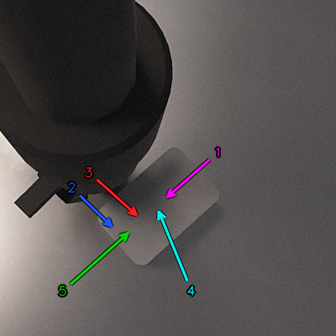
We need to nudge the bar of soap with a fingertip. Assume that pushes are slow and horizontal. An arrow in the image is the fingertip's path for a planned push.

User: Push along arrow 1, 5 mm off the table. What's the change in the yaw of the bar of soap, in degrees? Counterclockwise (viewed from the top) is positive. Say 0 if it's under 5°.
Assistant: 0
